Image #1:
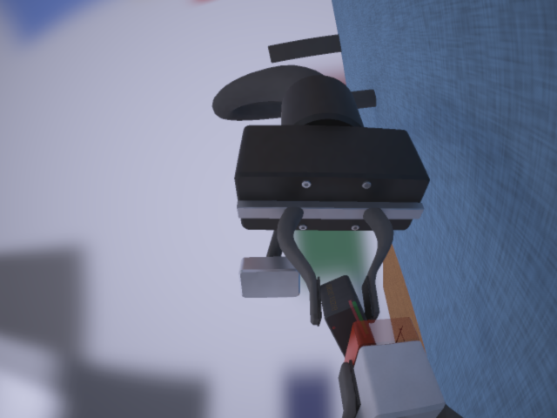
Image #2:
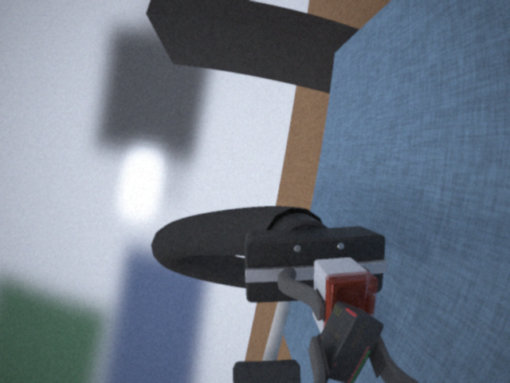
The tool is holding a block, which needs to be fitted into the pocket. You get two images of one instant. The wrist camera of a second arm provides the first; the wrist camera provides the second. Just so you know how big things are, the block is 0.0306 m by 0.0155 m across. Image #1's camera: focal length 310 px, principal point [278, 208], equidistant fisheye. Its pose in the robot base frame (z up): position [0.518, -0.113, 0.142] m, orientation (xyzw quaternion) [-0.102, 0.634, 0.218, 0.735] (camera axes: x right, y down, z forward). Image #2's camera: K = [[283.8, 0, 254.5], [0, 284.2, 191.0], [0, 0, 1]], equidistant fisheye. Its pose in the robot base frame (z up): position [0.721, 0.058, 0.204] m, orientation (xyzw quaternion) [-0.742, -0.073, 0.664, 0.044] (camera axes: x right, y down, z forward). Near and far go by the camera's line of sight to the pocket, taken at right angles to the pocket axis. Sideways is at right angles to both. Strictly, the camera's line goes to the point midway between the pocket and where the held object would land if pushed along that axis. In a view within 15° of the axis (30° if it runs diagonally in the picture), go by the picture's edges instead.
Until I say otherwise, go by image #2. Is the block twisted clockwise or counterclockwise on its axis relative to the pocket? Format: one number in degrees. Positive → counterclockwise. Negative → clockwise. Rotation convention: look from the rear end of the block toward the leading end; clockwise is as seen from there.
-26
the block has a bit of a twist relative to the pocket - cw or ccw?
cw
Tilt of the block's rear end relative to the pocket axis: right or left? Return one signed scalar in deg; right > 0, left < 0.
6
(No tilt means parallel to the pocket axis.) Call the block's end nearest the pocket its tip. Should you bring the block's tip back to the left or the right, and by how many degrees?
The right, 6°
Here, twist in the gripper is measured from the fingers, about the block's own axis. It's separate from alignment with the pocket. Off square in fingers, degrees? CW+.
+26°
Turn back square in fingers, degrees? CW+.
-26°
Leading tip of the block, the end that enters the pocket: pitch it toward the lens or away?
Toward the lens
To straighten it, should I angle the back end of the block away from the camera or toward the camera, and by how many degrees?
Away from the camera, 7 degrees
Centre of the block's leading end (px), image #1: [352, 335]
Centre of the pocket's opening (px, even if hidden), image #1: [373, 349]
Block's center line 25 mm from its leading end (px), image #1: [343, 304]
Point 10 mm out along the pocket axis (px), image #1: [368, 333]
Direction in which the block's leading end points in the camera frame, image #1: [-0.02, 0.28, -0.96]
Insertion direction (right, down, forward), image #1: [0.00, 0.43, -0.90]
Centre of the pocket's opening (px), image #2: [353, 316]
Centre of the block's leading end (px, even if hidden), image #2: [336, 331]
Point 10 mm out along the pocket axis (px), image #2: [359, 325]
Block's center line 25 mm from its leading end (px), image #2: [354, 350]
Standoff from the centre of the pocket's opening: 0.004 m
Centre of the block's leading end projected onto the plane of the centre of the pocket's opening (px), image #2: [334, 327]
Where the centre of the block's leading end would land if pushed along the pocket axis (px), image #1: [354, 343]
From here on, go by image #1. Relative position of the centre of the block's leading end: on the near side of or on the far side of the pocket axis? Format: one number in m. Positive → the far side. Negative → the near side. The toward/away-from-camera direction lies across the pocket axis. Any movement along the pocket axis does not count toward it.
-0.008
